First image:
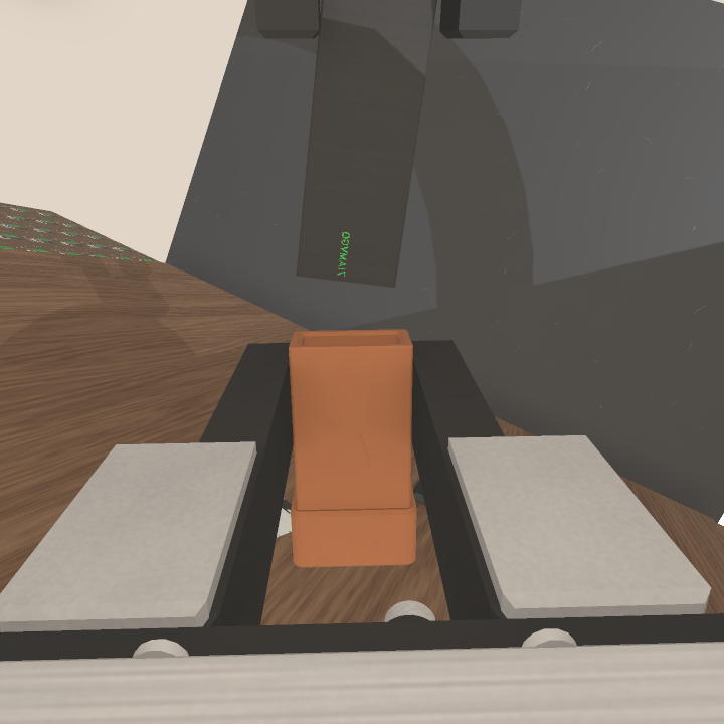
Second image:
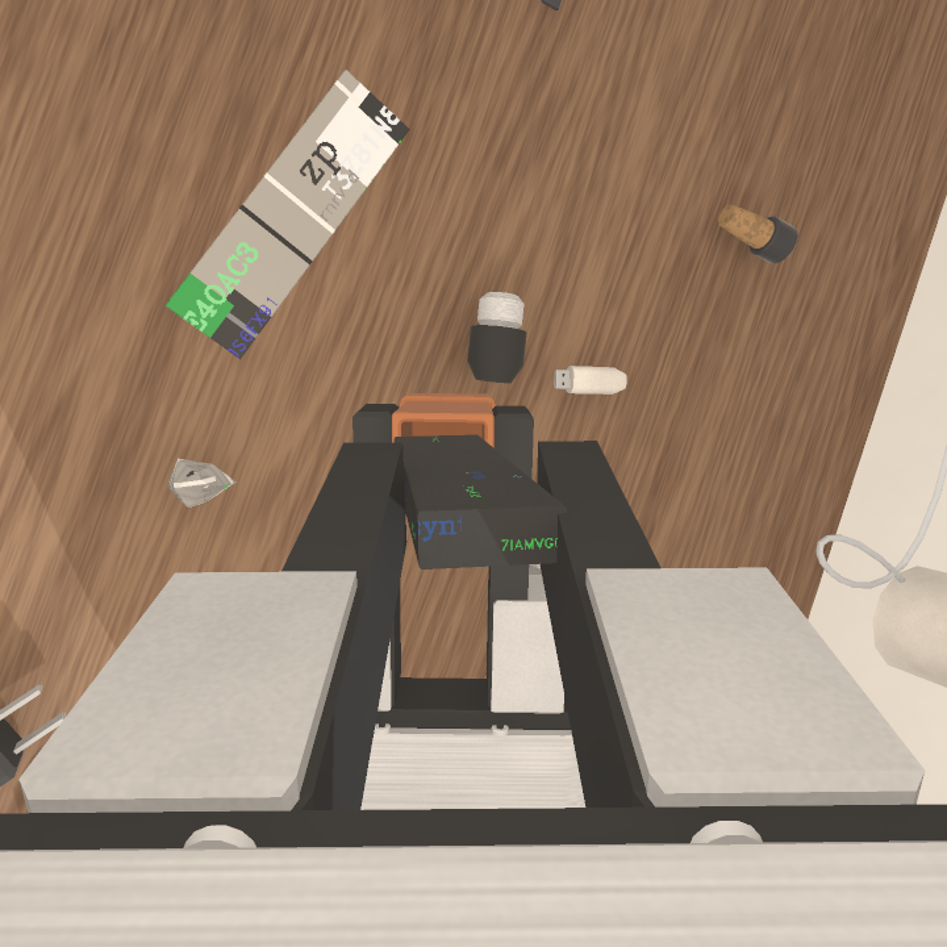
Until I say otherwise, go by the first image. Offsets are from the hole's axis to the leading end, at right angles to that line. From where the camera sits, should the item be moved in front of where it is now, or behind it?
behind
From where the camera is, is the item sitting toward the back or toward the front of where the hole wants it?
front
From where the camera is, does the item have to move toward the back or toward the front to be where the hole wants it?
back
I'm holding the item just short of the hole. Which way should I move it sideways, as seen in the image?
Right.
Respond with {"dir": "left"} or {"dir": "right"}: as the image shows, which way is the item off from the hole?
{"dir": "left"}
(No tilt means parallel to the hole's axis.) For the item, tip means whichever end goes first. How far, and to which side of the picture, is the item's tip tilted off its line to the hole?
8° to the left
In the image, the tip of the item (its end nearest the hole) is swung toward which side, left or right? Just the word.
left
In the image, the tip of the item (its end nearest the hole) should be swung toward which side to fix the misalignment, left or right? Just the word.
right
